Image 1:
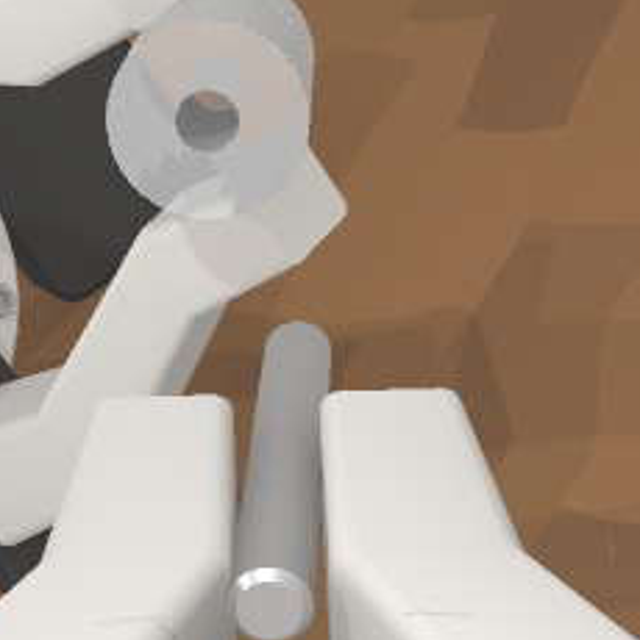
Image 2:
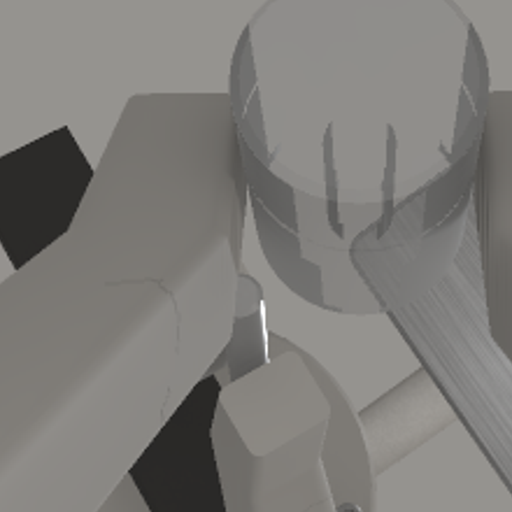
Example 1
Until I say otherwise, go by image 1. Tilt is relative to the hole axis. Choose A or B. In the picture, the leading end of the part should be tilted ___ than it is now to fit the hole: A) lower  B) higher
A
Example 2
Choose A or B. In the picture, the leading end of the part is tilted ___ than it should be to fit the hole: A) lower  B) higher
B
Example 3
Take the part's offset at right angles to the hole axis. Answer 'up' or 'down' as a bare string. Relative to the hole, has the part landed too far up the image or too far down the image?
down
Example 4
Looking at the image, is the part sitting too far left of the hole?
No
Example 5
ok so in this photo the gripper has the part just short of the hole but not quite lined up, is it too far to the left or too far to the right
too far to the right
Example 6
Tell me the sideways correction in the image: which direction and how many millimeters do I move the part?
Left, 9.3 mm
